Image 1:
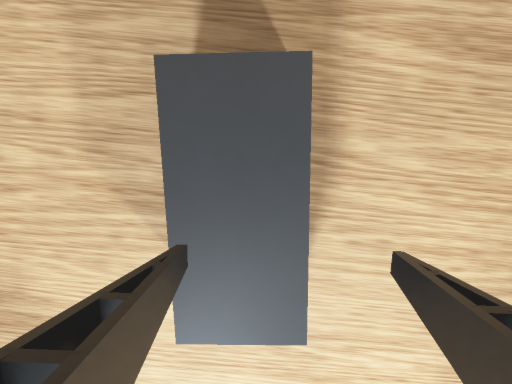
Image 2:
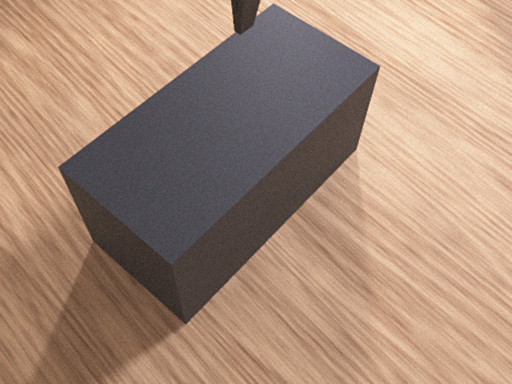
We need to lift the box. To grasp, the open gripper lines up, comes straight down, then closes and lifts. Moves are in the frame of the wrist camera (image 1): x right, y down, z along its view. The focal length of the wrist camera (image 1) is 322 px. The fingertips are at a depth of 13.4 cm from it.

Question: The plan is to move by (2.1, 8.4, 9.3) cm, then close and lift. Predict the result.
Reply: The fingers miss it, and close on air.

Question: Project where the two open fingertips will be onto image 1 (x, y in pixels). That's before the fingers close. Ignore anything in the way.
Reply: (245, 348) and (366, 352)

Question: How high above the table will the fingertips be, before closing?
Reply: 10.5 cm

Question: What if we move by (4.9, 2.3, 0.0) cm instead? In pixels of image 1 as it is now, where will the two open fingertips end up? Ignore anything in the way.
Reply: (304, 309) and (510, 316)

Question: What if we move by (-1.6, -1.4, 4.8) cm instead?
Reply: (176, 215) and (327, 219)
